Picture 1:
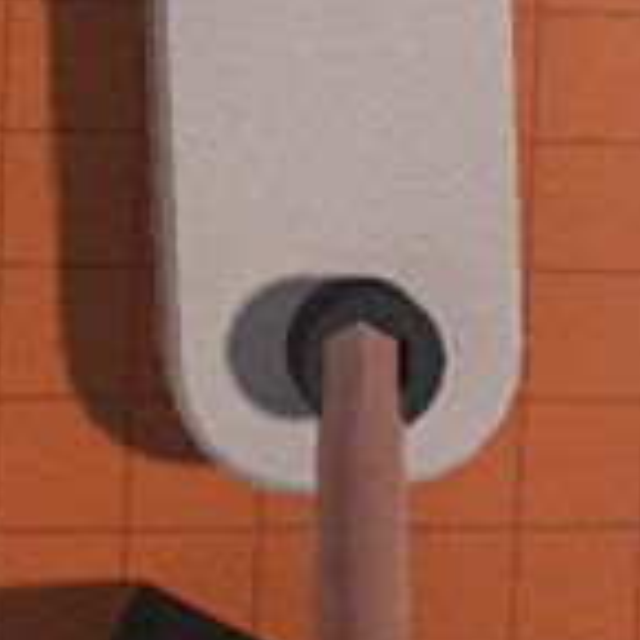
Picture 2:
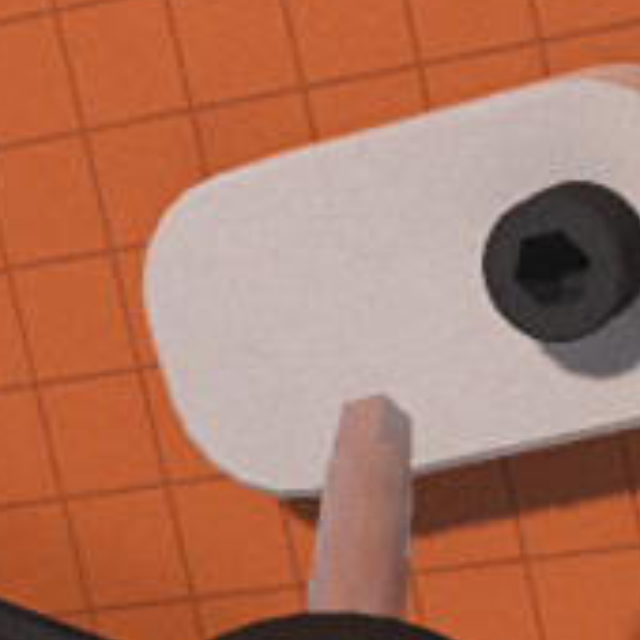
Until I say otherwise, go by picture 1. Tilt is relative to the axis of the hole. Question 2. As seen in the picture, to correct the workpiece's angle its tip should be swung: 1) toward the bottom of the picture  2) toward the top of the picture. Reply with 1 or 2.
1

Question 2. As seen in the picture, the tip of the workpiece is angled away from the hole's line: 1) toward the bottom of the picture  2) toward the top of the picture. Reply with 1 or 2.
2

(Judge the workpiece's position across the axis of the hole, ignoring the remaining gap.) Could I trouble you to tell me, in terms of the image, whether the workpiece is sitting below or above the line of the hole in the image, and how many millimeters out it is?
Above, 5.5 mm

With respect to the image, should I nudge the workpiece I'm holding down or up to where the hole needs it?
down

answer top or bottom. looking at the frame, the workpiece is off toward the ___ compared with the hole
top

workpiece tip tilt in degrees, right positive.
8.3

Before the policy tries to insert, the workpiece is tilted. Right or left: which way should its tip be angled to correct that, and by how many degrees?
Left, 8.3 degrees

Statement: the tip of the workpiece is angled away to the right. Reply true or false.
true

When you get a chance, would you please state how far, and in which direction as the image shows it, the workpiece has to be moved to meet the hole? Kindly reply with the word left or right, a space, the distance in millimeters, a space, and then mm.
right 4.8 mm

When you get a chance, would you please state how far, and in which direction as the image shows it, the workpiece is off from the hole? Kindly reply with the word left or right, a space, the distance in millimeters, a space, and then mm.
left 4.8 mm
